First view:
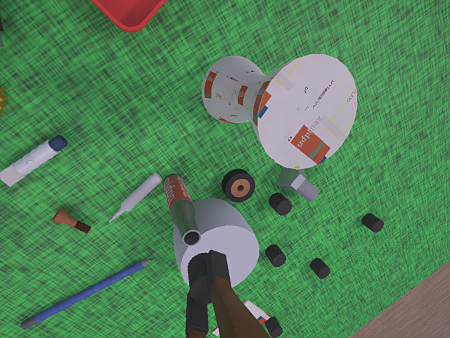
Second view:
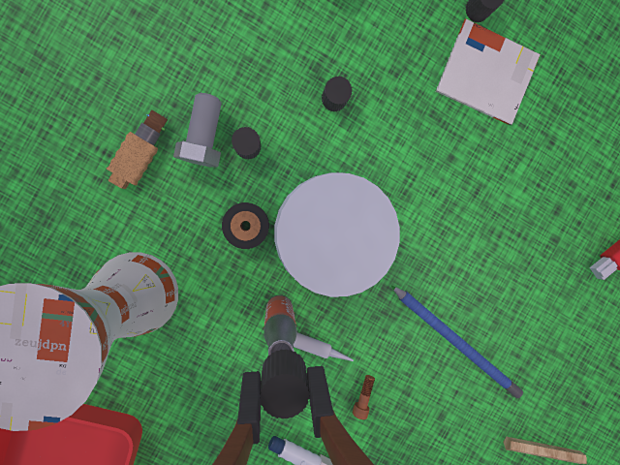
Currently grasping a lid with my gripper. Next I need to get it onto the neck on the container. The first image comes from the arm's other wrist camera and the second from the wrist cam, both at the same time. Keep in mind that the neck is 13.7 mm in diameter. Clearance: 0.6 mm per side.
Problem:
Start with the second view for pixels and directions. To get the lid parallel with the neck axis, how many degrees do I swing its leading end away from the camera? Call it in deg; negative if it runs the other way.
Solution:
7.5

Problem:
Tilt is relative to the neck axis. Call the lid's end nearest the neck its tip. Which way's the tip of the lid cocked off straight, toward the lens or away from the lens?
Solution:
Toward

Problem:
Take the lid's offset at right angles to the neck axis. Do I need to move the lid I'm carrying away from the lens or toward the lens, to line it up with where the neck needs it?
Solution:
I need to move it away from the lens.

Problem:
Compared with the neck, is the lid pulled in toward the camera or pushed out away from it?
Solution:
Pulled in

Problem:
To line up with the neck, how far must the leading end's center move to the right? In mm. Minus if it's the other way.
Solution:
-1.1

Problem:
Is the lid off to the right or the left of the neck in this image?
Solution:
The right
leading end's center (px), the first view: [203, 266]
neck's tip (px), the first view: [191, 238]
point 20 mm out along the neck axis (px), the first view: [198, 256]
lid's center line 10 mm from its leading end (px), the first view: [205, 277]
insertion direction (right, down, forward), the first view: [-0.31, -0.37, 0.88]
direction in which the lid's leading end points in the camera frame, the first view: [-0.20, -0.31, 0.93]
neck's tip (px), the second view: [281, 353]
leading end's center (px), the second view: [284, 369]
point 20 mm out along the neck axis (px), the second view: [281, 368]
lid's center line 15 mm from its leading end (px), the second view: [284, 389]
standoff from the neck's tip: 26.9 mm
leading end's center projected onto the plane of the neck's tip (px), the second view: [282, 348]
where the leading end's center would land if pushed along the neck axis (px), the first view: [194, 240]
